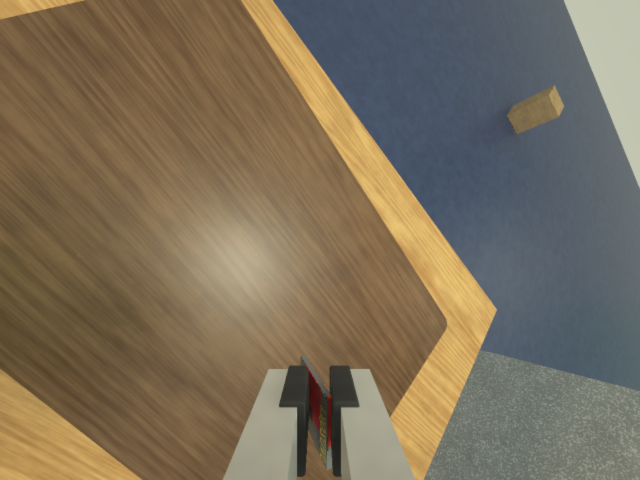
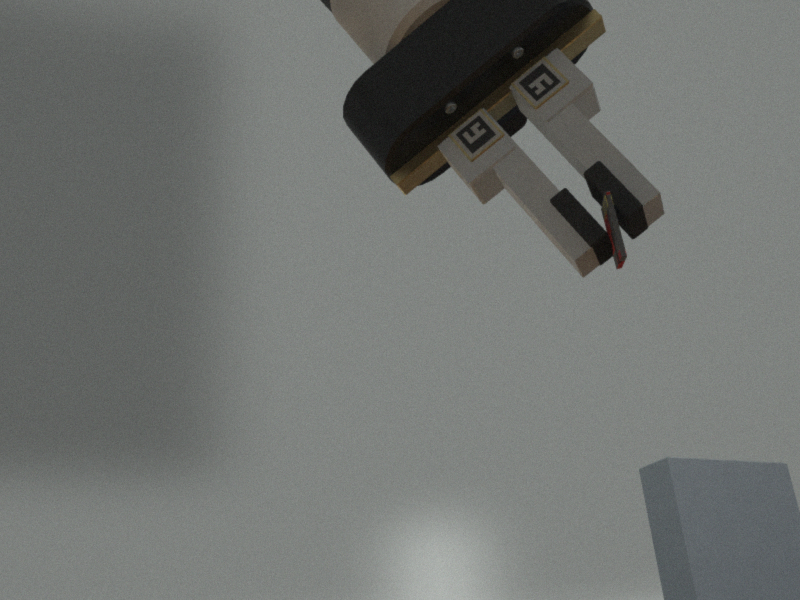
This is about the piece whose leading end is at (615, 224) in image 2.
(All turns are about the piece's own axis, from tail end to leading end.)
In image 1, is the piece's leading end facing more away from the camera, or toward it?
Away
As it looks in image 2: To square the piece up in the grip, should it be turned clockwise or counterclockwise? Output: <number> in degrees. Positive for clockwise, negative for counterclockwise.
-25
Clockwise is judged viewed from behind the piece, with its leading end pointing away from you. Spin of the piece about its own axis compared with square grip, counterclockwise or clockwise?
Counterclockwise
